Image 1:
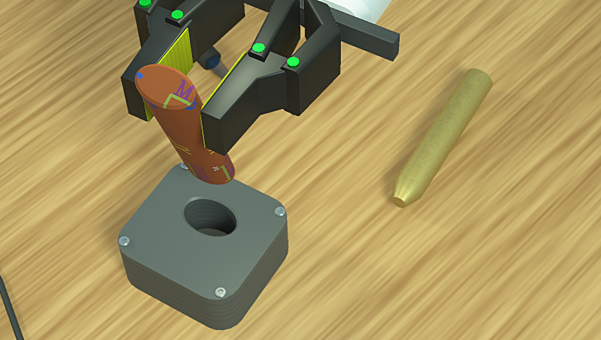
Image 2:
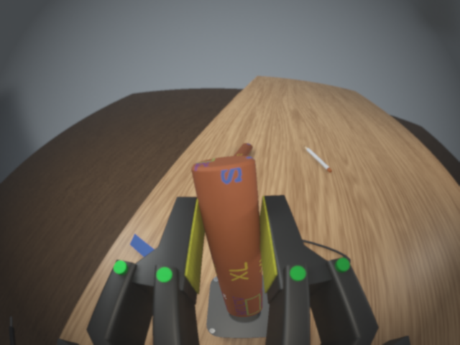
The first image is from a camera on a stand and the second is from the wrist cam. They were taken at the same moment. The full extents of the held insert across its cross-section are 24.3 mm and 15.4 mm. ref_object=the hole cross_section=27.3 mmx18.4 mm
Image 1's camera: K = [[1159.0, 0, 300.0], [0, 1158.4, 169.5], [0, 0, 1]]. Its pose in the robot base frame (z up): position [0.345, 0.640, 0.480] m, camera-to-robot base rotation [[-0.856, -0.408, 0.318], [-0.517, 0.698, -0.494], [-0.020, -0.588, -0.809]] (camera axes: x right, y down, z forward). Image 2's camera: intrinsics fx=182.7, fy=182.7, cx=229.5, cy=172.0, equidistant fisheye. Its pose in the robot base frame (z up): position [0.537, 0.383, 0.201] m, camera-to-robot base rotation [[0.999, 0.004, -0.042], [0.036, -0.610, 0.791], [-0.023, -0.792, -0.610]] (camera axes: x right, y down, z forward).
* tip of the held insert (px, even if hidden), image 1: x=210, y=166
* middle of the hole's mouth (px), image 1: x=210, y=216
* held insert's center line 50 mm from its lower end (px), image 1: x=190, y=131
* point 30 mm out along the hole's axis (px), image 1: x=204, y=179
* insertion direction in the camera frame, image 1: [0.02, 0.59, 0.81]
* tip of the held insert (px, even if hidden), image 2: x=244, y=308
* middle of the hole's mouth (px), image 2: x=245, y=312
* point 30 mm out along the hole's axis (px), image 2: x=247, y=306
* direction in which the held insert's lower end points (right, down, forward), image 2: [0.13, 0.94, 0.31]
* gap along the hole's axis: 38.1 mm
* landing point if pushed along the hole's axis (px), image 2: x=242, y=315
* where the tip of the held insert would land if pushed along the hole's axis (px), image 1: x=217, y=214
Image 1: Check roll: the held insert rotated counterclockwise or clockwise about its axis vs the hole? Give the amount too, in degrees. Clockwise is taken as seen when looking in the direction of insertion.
counterclockwise, 2 deg
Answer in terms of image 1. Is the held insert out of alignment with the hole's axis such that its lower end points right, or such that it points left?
right
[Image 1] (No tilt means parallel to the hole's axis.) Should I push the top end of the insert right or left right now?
Right
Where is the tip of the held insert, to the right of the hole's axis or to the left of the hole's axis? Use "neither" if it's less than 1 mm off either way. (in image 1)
right
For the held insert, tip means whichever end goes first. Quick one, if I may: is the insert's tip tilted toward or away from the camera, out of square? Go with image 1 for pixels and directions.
Away
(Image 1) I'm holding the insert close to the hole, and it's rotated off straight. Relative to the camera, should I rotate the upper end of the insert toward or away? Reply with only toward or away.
away
